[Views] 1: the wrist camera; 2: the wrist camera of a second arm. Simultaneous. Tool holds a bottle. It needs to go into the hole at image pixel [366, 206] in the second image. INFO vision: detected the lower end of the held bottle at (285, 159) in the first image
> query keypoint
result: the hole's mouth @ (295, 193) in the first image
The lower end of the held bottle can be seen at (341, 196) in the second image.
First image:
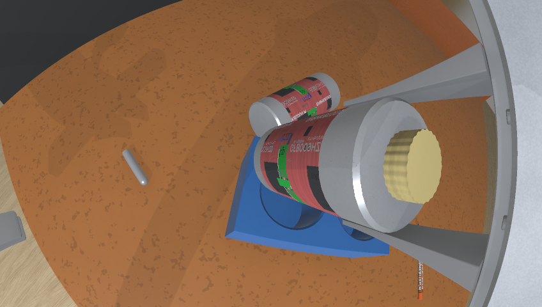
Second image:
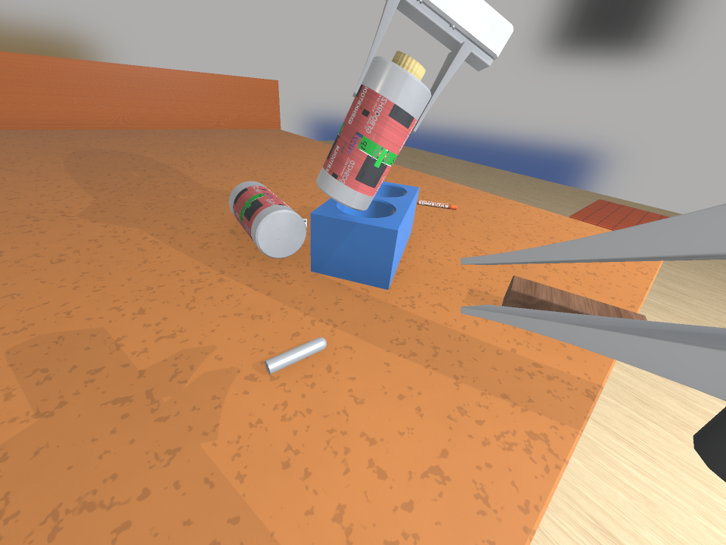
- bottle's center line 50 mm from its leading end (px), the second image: (364, 152)
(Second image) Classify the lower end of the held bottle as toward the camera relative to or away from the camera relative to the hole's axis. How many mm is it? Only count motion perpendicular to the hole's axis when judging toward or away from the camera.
toward, 10.4 mm
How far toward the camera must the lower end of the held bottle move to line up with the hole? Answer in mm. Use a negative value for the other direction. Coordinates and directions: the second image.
-10.4
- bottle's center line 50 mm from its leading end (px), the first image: (316, 161)
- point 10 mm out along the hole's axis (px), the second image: (367, 198)
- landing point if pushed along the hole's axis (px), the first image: (281, 164)
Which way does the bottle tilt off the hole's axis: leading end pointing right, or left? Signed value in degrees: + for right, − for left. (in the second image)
-24
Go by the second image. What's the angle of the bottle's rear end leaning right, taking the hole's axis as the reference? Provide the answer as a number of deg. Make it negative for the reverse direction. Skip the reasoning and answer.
+24
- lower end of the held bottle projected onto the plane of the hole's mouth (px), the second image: (341, 207)
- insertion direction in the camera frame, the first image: [-0.29, 0.41, 0.86]
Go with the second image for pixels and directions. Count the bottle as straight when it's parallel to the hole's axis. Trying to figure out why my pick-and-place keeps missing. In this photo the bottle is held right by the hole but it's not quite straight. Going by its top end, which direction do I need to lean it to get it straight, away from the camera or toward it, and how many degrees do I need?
Toward the camera, 4°
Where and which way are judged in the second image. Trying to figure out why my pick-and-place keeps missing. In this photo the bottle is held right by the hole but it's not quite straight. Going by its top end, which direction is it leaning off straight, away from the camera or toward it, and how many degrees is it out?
Away from the camera, 4°
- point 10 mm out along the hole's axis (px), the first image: (300, 190)
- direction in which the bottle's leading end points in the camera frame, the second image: [-0.48, 0.77, 0.41]
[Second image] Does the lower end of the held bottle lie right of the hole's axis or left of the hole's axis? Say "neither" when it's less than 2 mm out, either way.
left
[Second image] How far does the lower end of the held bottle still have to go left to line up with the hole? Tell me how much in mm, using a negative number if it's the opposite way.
-28.3
